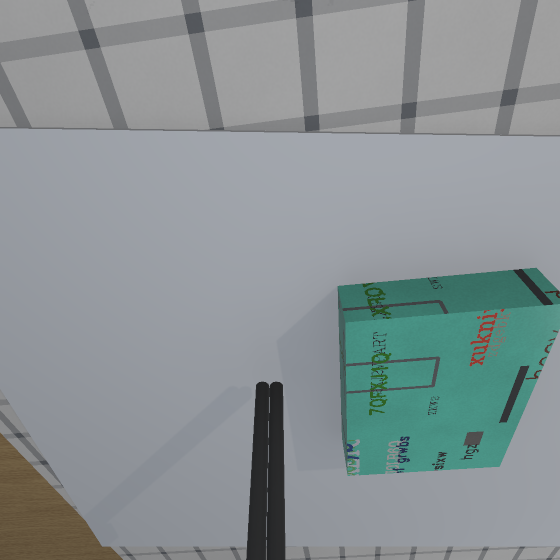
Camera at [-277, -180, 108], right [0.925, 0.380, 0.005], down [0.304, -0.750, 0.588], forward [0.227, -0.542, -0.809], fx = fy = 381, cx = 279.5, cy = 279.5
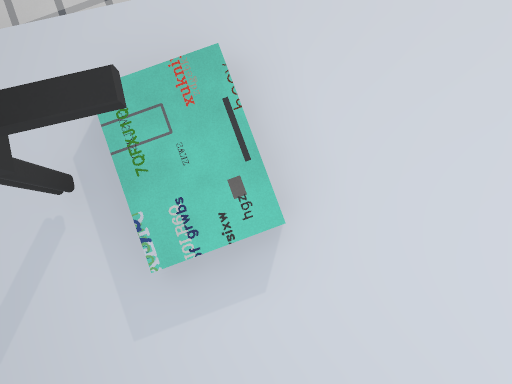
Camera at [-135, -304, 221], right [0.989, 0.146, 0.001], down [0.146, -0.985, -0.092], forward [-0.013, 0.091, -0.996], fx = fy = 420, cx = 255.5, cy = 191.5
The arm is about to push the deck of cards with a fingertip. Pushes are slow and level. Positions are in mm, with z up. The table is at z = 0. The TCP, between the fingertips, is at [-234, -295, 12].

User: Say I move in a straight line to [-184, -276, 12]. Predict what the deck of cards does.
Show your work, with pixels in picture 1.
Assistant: The push goes from [269, 389] to [405, 390].
In picture 1, it goes mostly right.
The center of mass is at [428, 387]. Projected to the push's height, it's at [429, 391].
The push's line passes through the center of mass.
Pushing right, through the center of mass, slides it with almost no turn.
Answer: It slides along with almost no turn.

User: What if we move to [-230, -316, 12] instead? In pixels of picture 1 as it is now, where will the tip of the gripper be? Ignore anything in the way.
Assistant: [259, 419]

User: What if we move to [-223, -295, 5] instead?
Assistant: [293, 382]

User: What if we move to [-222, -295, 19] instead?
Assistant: [297, 410]
